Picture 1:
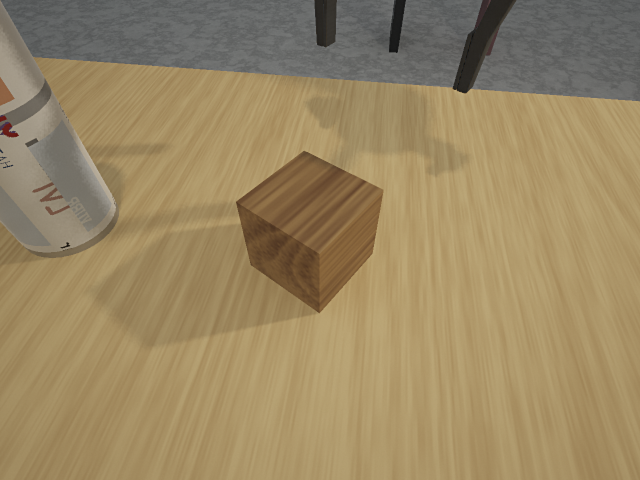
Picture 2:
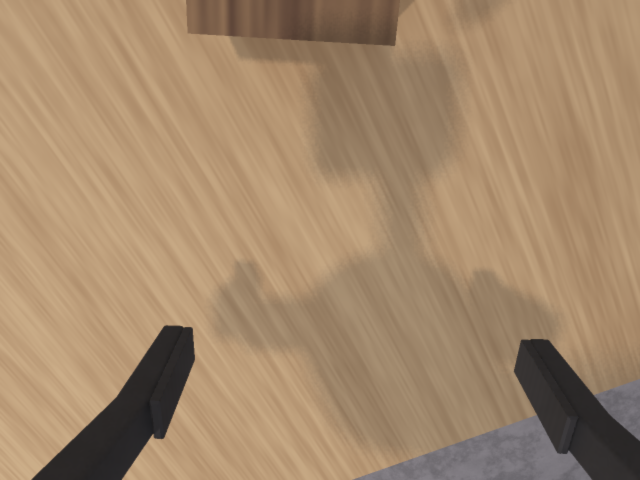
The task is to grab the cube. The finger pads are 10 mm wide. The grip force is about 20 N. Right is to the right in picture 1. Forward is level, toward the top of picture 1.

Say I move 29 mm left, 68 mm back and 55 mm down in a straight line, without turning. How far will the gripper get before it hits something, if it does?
All the way
